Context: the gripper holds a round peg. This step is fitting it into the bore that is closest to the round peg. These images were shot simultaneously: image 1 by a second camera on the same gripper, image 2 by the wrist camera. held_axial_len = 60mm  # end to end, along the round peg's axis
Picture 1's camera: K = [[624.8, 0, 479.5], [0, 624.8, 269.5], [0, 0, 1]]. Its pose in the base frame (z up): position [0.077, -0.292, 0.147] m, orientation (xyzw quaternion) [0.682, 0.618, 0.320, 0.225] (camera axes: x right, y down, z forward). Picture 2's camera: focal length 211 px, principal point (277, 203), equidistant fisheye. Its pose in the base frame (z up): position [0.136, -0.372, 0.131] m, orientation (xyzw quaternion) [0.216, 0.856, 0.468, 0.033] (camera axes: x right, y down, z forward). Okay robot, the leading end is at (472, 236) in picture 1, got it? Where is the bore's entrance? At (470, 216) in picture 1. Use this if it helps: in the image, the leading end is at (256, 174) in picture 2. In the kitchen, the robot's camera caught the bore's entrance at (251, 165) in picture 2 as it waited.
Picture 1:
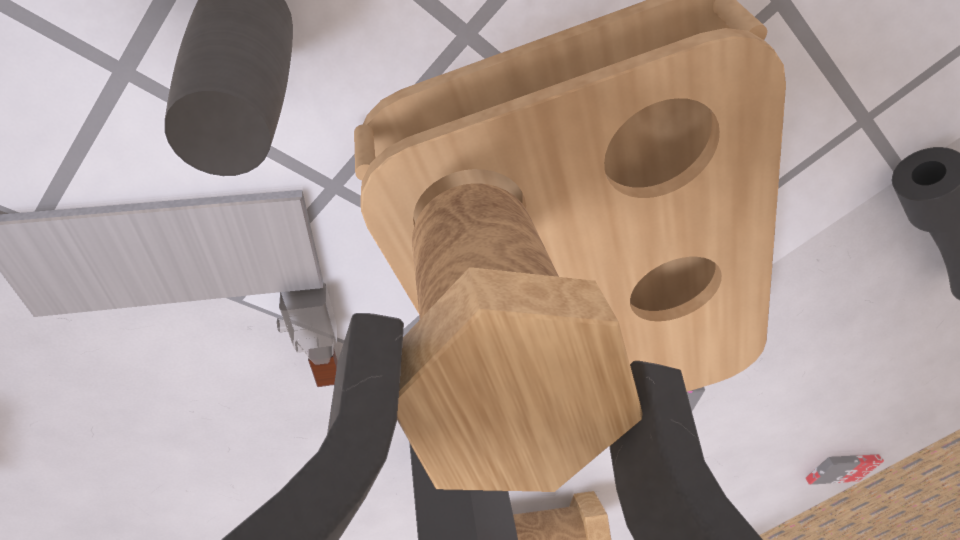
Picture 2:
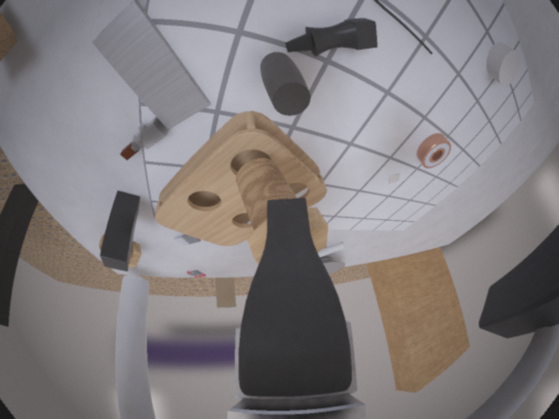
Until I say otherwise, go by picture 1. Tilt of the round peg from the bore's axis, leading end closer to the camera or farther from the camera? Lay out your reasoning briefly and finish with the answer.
If it were straight, the round peg would be seen about 43° from end-on
It's seen about 29° from end-on
Its back end leans 43 - 29 = 14° closer to the camera, so its leading end points farther from the camera
Final answer: Farther
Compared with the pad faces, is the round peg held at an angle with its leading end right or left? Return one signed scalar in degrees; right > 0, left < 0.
-1
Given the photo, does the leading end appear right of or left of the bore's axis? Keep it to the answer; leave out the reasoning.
Left
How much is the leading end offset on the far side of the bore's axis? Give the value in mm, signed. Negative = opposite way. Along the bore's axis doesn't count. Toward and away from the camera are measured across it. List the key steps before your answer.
Picture 1: leading end at (472, 236), bore at (470, 216)
Picture 2: leading end at (256, 174), bore at (251, 165)
Let g be the gap along the axis, d the offset away from picture 1's camera, and s the offset to the right in picture 1
s ≈ -0.7 mm
In picture 1 it looks 4.7 mm out along the axis: 0.66 g + 0.75 d = 4.7
In picture 2 it looks 3.0 mm across the axis (right is positive): -0.84 d + 0.54 s = 3.0
Solving: g = 11.7 mm, d = -4.0 mm
Final answer: -4.0
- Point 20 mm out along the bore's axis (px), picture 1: (482, 271)
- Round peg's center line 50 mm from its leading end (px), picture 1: (510, 373)
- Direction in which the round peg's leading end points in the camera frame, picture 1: [-0.14, -0.51, 0.85]
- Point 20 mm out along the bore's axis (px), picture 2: (253, 187)
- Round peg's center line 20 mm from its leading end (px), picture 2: (266, 195)
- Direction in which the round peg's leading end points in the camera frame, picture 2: [-0.36, -0.70, 0.61]
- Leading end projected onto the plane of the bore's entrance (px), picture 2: (255, 162)
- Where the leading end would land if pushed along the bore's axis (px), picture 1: (465, 204)
